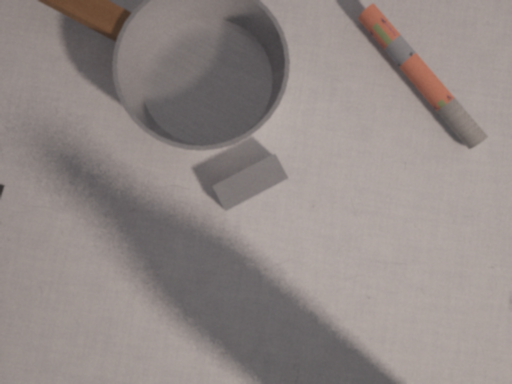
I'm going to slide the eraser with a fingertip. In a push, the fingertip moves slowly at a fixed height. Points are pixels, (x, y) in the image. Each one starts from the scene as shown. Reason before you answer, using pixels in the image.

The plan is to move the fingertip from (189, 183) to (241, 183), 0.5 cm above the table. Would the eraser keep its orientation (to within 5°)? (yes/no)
Center of mass: (250, 182)
The line of the push goes through the center of mass.
The fingertip meets that side 38° from head-on, so it slides along it, and the force ends up right of the center of mass.
That turns it counterclockwise.
Answer: no

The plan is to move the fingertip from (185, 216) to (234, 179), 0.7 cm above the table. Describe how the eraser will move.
Center of mass: (250, 182)
Looking along the push, its line passes 1.0 cm left of the center of mass.
Pushing on the left turns it clockwise.
Answer: It slides, and turns clockwise by about 20° (seen from above).
